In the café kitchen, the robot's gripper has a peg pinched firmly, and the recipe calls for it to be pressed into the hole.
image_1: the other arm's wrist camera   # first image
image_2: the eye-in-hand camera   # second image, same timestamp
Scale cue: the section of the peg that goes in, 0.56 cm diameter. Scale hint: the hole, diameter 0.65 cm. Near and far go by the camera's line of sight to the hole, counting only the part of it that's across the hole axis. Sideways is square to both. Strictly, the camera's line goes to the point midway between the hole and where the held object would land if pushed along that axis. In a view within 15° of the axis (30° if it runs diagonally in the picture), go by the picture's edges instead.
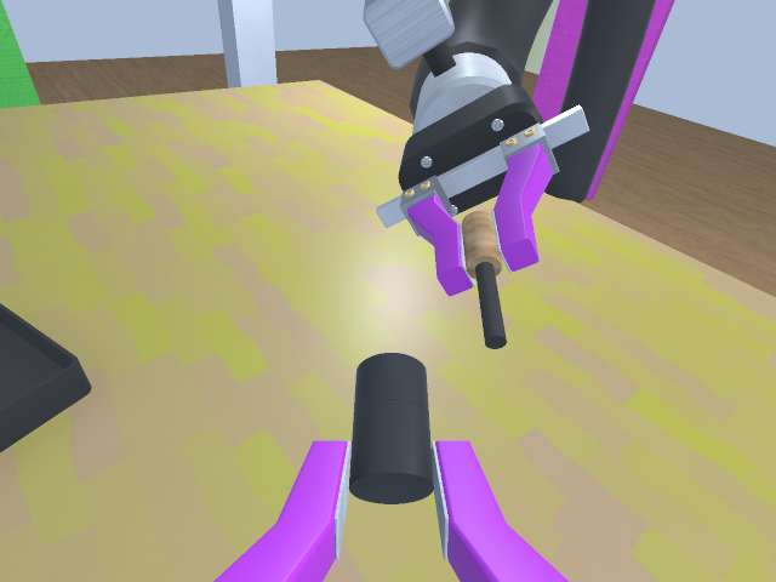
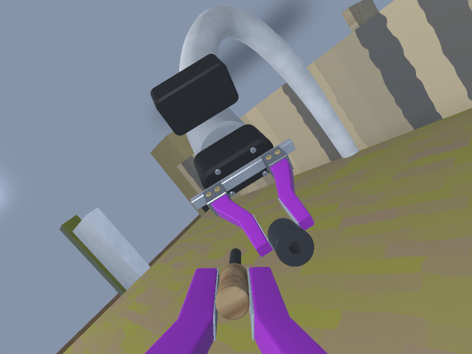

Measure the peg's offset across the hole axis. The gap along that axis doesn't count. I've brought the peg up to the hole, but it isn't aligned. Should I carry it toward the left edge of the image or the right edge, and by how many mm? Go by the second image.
The right edge, 29 mm
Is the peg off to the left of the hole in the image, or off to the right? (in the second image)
It's off to the left.
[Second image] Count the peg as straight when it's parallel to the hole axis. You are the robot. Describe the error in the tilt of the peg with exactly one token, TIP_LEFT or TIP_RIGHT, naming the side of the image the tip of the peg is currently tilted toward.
TIP_RIGHT
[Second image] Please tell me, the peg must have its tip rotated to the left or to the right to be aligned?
To the left.
